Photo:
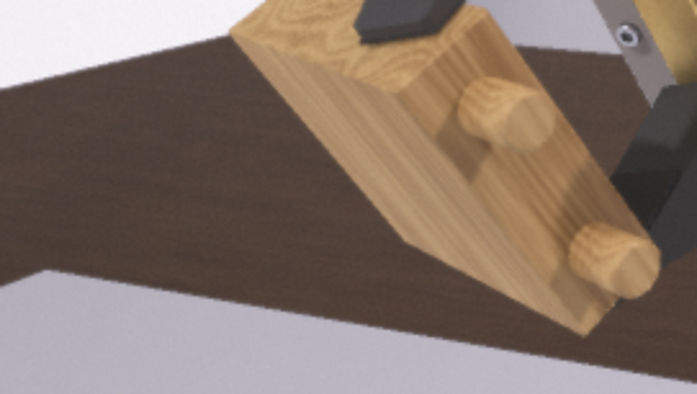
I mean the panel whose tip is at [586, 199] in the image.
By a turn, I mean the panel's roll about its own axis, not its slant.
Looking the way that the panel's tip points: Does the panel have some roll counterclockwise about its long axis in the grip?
No

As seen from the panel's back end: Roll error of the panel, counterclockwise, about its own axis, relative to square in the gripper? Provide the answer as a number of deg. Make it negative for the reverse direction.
-4
